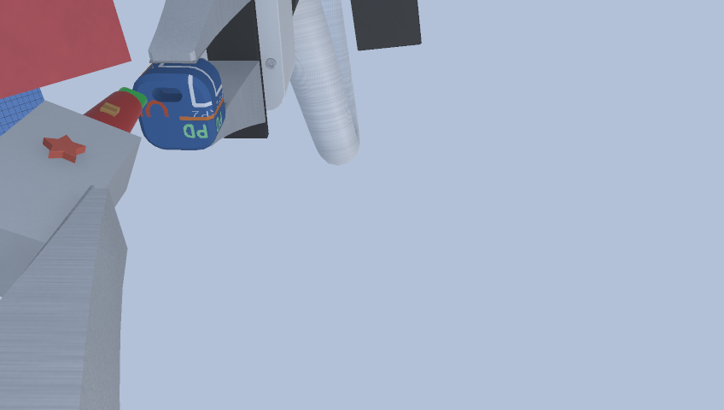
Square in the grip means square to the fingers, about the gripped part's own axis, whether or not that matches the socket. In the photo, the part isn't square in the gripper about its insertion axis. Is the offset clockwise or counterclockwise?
Clockwise
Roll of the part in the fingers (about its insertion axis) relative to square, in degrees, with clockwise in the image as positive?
26°
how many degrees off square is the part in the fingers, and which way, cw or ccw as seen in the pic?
26° cw
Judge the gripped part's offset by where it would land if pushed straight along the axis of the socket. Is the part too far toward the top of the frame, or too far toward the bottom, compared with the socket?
Too far toward the top
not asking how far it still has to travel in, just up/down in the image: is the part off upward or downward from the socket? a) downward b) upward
b
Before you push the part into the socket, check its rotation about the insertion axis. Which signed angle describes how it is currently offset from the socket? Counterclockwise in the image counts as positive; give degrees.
-26°
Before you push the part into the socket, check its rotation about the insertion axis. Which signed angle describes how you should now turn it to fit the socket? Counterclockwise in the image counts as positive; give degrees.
+26°
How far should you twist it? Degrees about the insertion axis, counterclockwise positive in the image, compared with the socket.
+26
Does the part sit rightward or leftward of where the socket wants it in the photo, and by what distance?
Leftward, 6 mm
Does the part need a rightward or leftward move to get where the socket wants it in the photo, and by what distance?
Rightward, 6 mm
